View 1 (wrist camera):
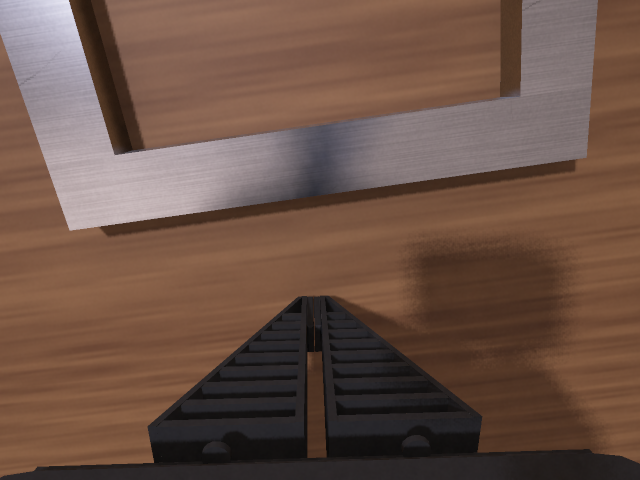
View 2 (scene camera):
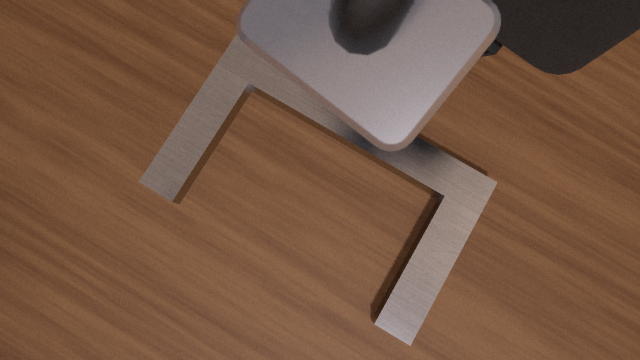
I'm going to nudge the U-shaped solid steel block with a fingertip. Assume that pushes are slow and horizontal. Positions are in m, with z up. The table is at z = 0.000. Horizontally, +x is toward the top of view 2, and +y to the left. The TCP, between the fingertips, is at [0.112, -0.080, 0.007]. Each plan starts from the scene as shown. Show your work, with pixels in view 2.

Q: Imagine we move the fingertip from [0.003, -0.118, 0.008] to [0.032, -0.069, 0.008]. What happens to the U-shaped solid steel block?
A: Center of mass: [332, 161]
Path: [494, 257] to [397, 200]
Looking along the push, its line passes 0.001 m left of the center of mass.
That leaves almost no lever to turn it.
Answer: It slides along with almost no turn.

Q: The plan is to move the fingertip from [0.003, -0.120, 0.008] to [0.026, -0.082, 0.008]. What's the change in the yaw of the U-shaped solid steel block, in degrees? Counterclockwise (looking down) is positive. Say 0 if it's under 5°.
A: Center of mass: [332, 161]
Path: [498, 257] to [423, 213]
The line of the push goes through the center of mass.
That leaves almost no lever to turn it.
Answer: 0
